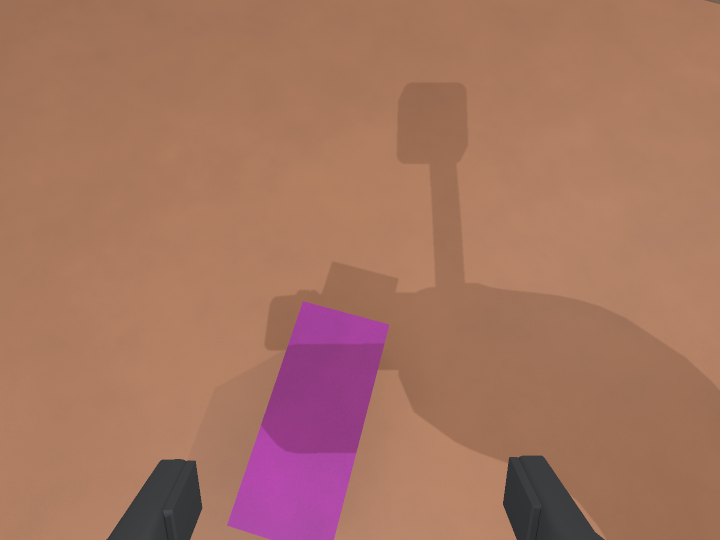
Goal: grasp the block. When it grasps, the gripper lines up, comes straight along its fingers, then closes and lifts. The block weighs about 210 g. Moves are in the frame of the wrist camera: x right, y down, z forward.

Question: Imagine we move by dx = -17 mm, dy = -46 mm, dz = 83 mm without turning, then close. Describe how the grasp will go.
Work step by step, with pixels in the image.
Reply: Open fingertips: (227, 295) and (408, 294)
Their height above the table: 61 mm
Way in: clear.
The fingers overlap it by 9 mm from their tips.
They meet a corner or a slope.
That's too steep for friction to hold.
Answer: It slips out as the fingers close.

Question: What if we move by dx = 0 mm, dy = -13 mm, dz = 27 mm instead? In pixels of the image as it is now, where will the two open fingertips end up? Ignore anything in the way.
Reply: (228, 406) and (479, 404)

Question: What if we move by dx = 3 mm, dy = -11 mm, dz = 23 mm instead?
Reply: (233, 416) and (489, 413)

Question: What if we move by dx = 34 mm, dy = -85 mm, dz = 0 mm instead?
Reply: (325, 170) and (629, 170)

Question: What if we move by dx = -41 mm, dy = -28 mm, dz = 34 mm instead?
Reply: (116, 354) and (356, 352)

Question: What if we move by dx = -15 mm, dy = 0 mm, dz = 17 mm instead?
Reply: (170, 457) and (439, 454)

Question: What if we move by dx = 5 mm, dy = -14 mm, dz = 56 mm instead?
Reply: (263, 379) and (472, 378)
